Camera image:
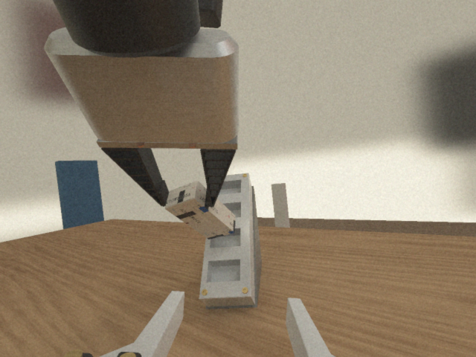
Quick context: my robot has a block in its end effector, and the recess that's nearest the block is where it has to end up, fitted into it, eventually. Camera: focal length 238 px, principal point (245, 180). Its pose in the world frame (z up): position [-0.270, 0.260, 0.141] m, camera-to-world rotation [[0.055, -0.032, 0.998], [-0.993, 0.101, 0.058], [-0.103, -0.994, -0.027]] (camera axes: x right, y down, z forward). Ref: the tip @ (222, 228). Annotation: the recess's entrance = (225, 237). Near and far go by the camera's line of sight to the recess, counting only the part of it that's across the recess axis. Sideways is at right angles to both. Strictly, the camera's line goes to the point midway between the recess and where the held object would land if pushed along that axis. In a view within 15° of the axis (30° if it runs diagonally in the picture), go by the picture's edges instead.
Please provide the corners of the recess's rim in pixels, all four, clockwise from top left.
(211, 230), (240, 228), (240, 246), (209, 248)

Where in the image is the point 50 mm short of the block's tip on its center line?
(194, 205)

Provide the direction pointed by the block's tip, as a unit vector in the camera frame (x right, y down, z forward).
[0.47, 0.57, 0.67]

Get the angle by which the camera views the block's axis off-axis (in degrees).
44°

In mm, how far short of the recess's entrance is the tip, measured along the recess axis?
14.3 mm

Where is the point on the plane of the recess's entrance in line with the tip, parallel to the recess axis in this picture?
(225, 234)

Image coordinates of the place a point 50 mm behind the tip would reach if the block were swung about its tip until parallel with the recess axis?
(210, 202)

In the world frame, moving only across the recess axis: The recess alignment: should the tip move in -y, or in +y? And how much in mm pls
-y, 0.1 mm

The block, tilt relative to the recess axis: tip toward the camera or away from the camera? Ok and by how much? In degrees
toward, 9°

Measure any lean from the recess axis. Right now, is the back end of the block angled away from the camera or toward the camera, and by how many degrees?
Away from the camera, 9 degrees

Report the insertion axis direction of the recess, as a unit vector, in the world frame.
[0.74, -0.04, -0.67]

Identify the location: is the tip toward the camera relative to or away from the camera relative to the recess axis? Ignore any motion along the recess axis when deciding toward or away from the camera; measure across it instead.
away

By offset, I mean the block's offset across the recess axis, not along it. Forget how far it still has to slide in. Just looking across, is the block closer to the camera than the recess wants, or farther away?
farther away

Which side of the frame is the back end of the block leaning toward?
Left

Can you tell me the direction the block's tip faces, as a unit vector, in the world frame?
[0.68, -0.37, -0.63]
